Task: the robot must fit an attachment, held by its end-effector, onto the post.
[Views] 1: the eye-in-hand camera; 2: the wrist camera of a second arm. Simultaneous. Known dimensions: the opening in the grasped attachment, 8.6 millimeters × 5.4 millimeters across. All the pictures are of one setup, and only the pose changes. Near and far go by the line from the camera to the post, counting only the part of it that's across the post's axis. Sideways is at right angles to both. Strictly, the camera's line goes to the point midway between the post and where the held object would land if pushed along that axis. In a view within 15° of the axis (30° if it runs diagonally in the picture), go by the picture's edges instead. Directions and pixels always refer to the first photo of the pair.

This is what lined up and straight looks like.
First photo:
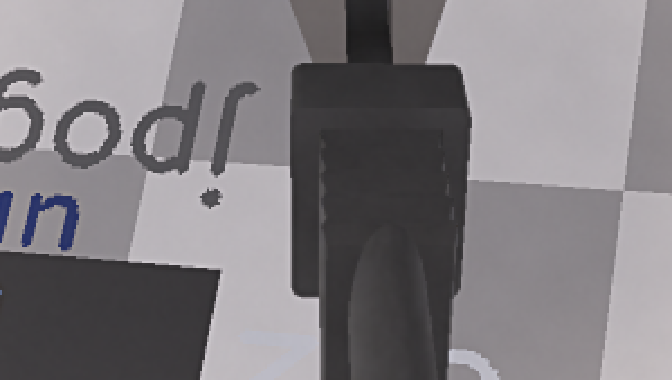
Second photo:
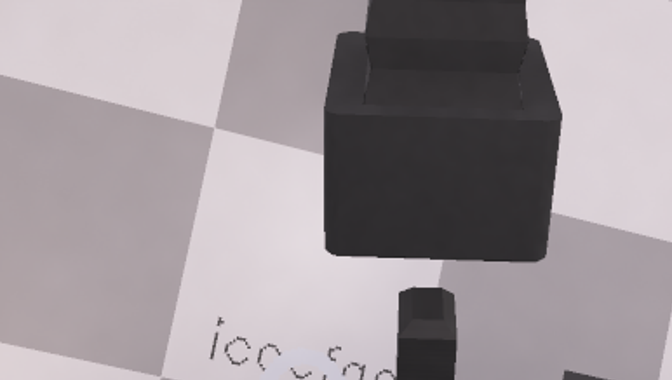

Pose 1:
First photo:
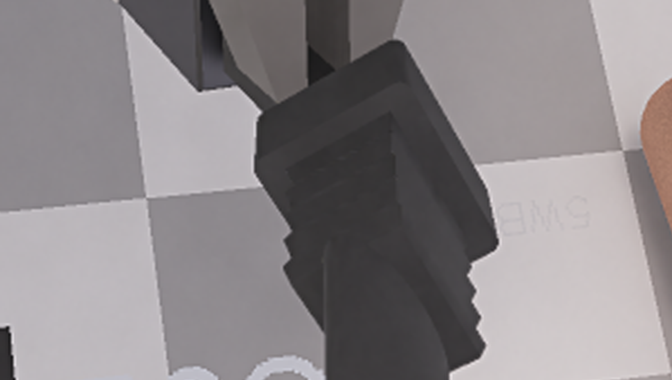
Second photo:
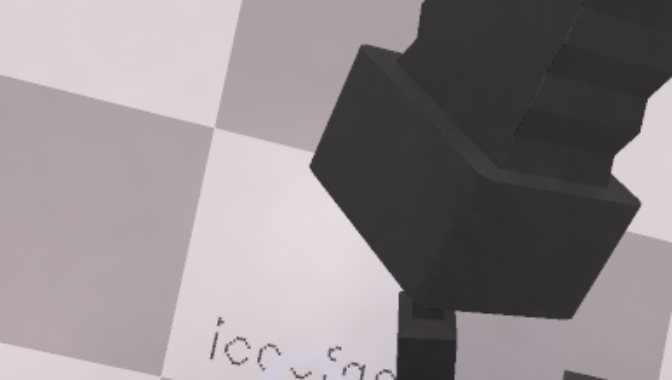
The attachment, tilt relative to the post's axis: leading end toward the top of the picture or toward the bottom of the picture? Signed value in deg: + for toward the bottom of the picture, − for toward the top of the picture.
-16
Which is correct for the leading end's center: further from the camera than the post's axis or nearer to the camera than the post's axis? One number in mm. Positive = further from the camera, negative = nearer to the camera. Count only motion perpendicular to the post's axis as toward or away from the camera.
-1.5
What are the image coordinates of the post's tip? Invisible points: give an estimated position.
(353, 145)
